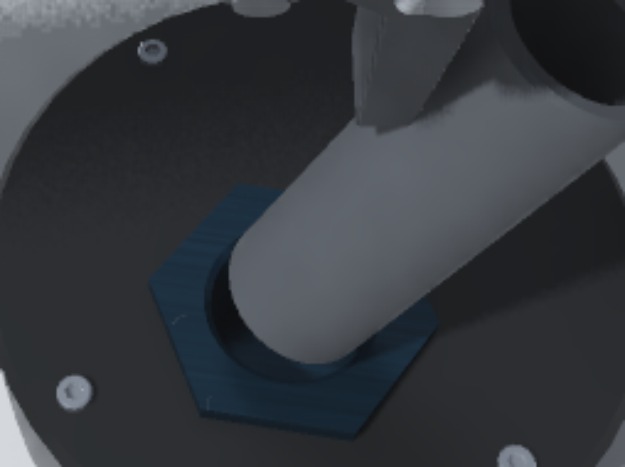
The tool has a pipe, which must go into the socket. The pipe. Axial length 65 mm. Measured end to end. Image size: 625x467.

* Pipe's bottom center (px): [299, 289]
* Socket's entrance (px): [292, 300]
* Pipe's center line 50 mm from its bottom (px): [499, 108]
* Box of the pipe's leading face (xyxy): [229, 220, 368, 363]
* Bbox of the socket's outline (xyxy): [211, 229, 374, 377]
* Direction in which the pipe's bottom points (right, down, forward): [-0.39, 0.54, 0.75]
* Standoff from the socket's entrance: 1.0 cm
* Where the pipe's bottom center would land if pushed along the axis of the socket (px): [294, 320]

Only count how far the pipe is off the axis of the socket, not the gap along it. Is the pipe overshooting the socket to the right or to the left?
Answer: right

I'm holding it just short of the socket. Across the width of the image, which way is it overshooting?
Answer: To the right.

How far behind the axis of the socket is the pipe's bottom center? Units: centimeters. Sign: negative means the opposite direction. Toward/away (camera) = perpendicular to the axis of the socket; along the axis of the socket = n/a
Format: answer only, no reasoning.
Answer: -0.3

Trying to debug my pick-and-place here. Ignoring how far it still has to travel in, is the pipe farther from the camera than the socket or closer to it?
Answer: Closer

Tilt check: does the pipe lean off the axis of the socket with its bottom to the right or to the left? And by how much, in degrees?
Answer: Left, 22 deg

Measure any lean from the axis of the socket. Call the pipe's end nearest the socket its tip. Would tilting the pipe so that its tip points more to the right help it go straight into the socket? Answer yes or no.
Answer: yes
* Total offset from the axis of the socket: 0.3 cm
